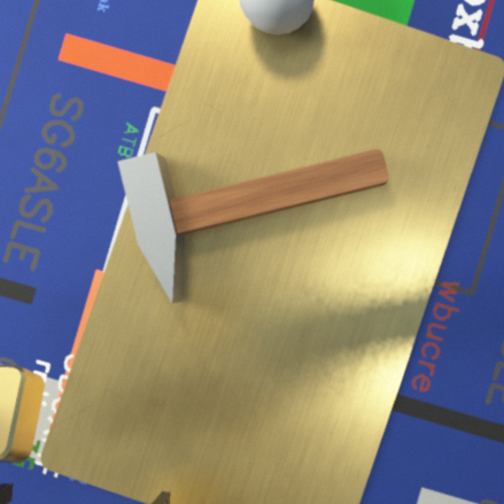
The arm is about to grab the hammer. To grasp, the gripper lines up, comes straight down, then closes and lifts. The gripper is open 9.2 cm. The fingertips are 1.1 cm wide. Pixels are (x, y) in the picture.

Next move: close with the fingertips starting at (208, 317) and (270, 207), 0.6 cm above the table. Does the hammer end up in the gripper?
No
